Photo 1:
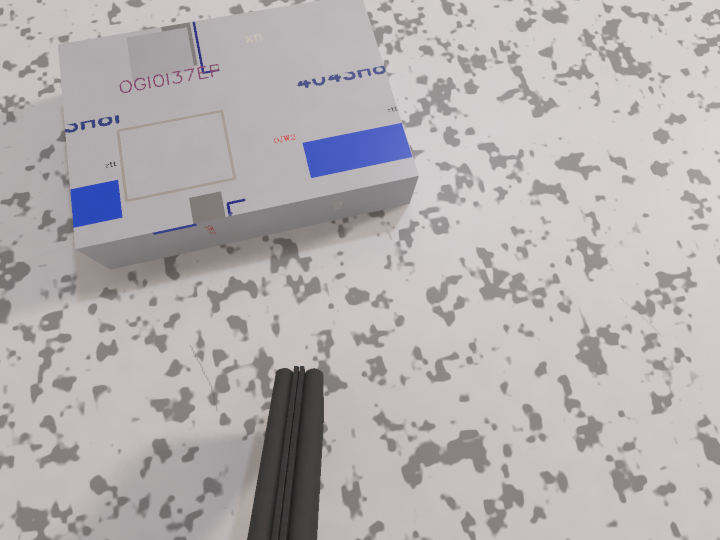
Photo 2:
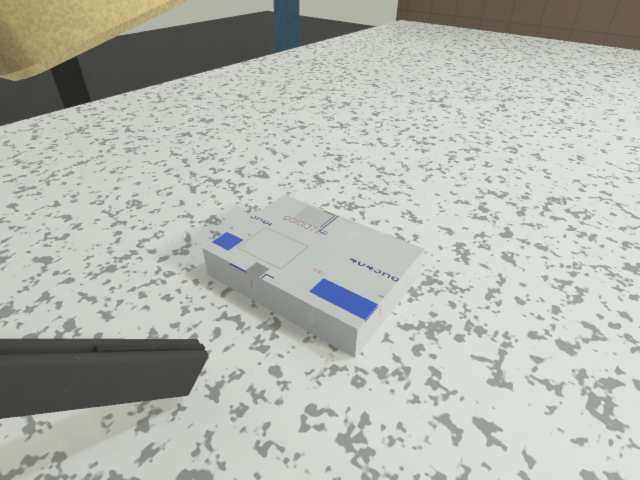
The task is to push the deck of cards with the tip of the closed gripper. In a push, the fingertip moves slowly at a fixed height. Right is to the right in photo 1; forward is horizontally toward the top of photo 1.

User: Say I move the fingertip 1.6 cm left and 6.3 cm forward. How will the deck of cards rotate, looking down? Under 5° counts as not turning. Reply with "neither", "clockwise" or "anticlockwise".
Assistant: neither
